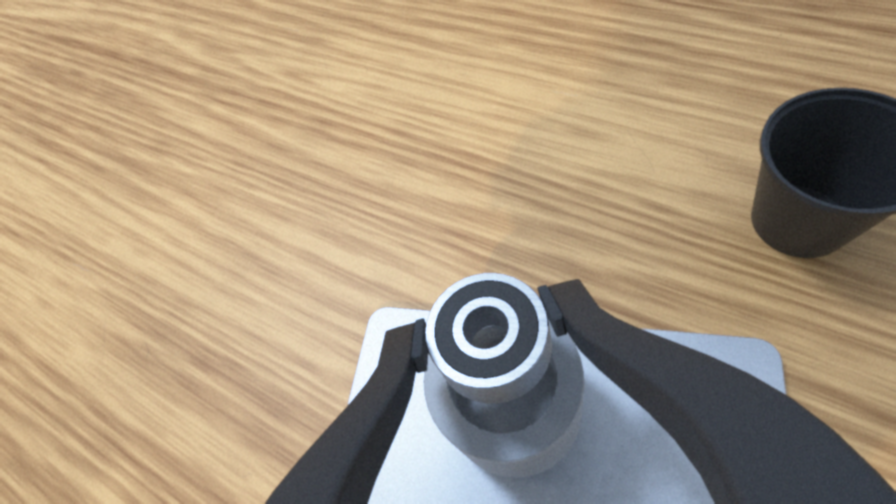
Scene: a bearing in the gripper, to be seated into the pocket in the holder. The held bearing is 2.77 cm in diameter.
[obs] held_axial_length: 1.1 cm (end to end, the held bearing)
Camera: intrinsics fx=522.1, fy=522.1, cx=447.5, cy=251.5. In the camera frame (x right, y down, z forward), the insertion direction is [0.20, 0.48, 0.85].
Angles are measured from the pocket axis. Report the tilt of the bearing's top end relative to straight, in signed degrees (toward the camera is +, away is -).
-3°

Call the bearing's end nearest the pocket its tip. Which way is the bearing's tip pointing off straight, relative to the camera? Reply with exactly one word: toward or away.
toward

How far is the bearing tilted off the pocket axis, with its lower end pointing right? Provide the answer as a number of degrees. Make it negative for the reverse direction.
1

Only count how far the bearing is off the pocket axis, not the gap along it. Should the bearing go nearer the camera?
Yes

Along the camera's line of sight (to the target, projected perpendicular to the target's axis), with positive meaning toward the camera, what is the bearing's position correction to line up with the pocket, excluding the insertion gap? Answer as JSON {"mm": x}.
{"mm": 3}

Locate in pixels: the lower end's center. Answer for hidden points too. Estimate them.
[493, 345]

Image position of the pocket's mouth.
[501, 376]

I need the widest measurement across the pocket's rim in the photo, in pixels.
109

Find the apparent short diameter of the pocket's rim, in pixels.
107

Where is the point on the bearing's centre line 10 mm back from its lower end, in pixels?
[486, 329]

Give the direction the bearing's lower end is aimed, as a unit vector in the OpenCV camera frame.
[0.22, 0.52, 0.83]

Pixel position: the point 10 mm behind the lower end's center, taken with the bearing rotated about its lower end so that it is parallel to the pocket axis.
[487, 330]

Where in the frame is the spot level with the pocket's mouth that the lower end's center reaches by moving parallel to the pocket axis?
[499, 363]
